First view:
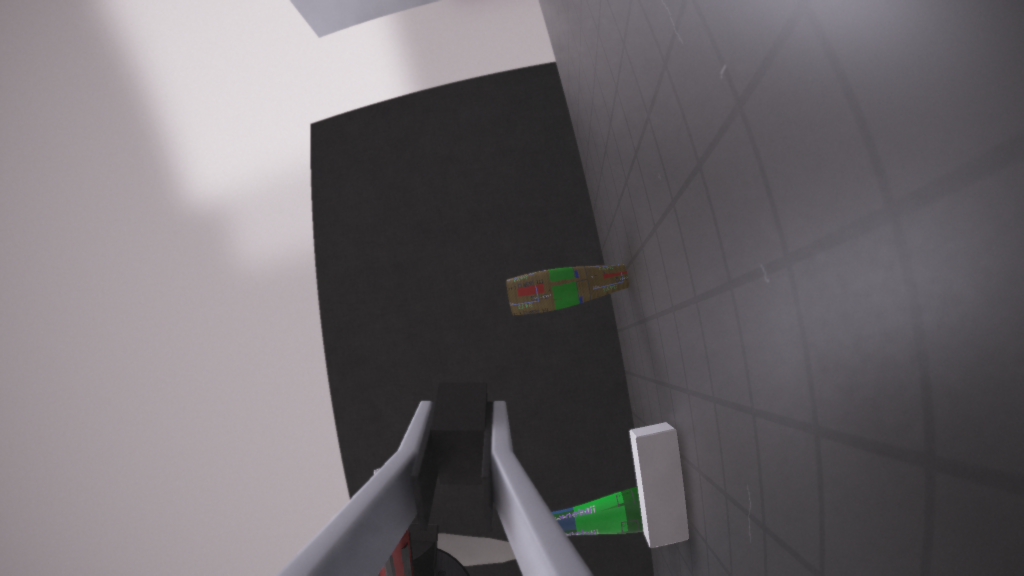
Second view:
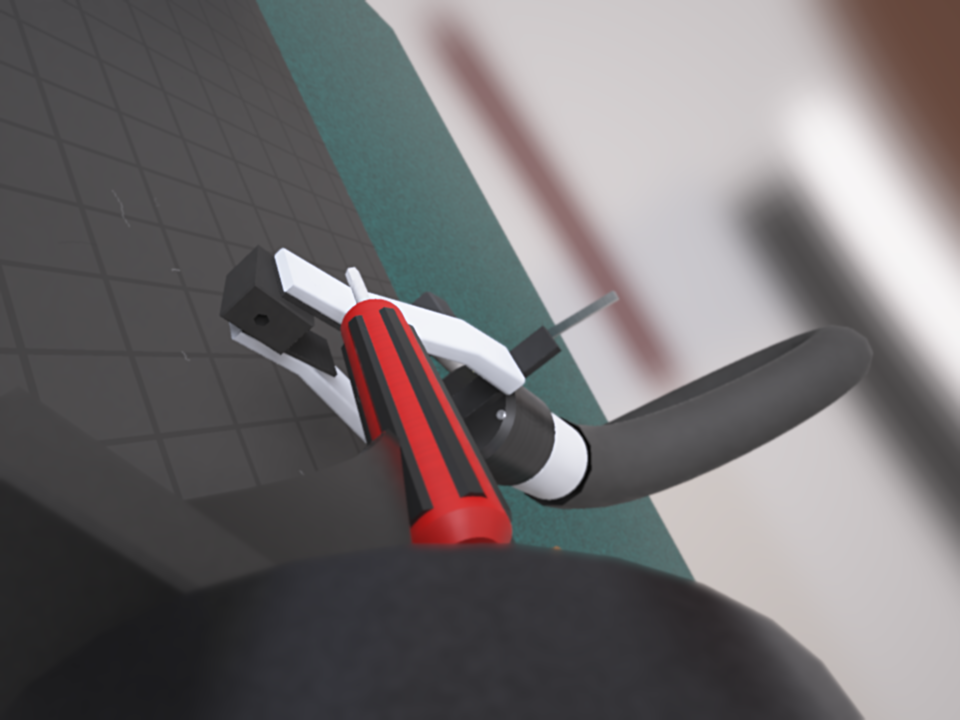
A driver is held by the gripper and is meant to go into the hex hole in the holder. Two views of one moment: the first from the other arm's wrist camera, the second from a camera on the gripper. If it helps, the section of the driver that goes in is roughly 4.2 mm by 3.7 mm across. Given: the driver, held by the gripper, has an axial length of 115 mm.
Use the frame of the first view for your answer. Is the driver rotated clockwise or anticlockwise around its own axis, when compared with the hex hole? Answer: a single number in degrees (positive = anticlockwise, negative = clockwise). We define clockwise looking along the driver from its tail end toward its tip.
22

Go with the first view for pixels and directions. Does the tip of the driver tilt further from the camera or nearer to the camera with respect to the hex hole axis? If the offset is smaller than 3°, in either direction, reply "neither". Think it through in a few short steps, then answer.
Tip at (379, 472)
50 mm back along its center line: (389, 540)
If it were straight, that would be at (402, 545)
The difference has a component of 6.2 px further from the camera
At about 1.84 px/mm, that's 6.2 / 1.84 = 3.4 mm
Its tail end leans asin(3.4 / 50) = 4° that way, so its tip points nearer to the camera
Answer: nearer

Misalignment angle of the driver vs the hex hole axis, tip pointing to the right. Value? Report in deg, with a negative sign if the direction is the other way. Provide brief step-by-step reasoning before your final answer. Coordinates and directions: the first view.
Tip at (379, 472)
50 mm back along its center line: (389, 540)
If it were straight, that would be at (402, 545)
The difference has a component of 11.8 px to the left
At about 2.26 px/mm, that's 11.8 / 2.26 = 5.2 mm
Its tail end leans asin(5.2 / 50) = 6° that way, so its tip points to the right
Answer: 6

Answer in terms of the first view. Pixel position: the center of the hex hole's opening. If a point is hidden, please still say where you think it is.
(468, 456)

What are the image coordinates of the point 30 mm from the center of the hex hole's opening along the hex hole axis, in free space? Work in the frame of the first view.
(474, 505)

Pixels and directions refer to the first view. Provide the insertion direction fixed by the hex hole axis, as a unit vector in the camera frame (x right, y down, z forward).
[-0.01, -0.90, -0.45]

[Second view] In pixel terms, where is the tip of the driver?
(352, 273)

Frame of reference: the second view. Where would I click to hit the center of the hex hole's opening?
(261, 320)

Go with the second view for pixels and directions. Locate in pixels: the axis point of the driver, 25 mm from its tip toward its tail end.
(365, 306)

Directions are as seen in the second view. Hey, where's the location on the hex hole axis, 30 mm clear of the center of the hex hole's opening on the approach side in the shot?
(257, 378)

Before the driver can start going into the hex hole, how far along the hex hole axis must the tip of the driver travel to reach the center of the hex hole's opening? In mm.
0.3 mm

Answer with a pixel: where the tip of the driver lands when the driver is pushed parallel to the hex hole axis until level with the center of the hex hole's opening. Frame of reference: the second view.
(352, 272)

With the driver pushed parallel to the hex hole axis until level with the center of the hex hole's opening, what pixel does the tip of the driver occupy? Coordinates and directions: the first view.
(378, 471)

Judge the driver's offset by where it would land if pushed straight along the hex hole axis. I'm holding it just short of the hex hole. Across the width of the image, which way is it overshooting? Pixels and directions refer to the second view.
To the right.

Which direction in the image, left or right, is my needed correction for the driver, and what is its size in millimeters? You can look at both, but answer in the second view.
Left, 28.6 mm
